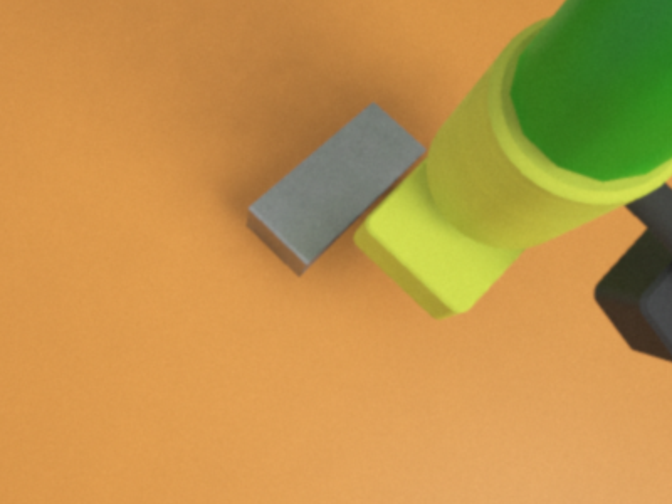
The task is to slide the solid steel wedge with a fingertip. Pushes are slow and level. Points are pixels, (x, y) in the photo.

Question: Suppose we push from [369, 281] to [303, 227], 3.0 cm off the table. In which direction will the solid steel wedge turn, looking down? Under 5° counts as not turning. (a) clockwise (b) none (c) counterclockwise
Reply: a

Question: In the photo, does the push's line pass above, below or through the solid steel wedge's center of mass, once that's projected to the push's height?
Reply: Below it

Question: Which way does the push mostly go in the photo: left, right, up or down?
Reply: left
